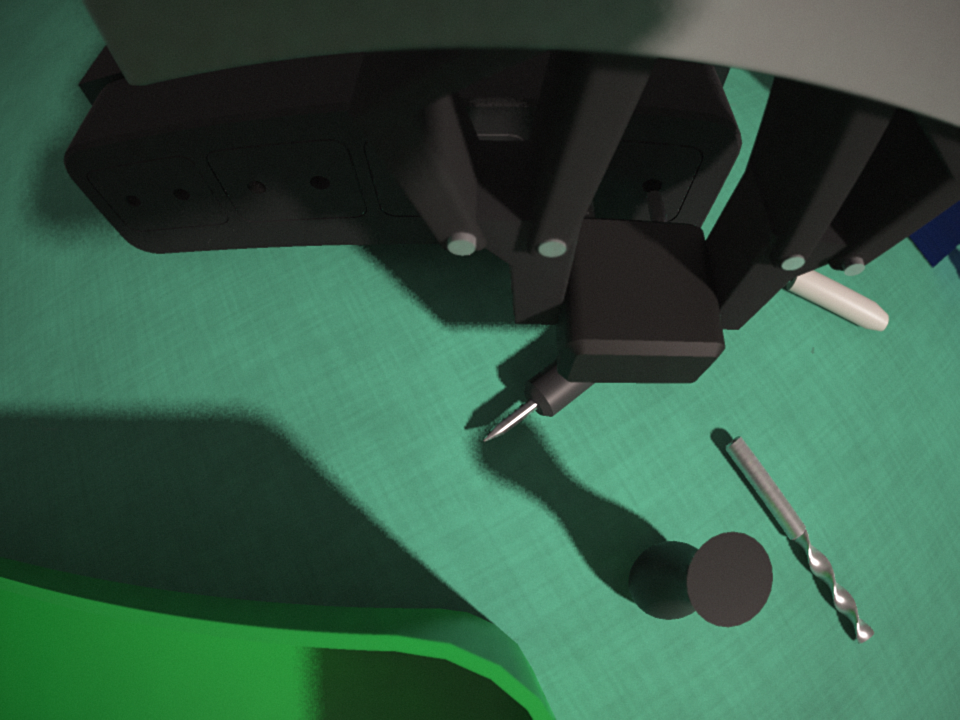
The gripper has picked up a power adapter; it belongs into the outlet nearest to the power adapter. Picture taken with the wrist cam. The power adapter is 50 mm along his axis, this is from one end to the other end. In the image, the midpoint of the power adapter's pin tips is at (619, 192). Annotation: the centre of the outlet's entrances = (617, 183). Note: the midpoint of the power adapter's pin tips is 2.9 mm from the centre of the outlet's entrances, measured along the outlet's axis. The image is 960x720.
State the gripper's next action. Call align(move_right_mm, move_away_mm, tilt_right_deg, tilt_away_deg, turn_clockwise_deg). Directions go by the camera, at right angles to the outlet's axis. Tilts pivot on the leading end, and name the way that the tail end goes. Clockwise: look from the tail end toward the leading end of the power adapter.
align(0.0, -0.1, 0, 0, 0)

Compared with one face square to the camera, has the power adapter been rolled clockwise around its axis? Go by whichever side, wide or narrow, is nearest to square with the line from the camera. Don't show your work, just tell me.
Yes

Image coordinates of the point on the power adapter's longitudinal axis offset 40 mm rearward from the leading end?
(637, 330)

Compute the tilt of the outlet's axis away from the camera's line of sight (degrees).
50°

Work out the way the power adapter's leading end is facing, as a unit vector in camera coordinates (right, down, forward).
[0.03, -0.92, 0.39]

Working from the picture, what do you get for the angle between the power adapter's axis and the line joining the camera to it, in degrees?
51°

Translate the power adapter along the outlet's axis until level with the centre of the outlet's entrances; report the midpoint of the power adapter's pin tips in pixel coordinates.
(617, 183)
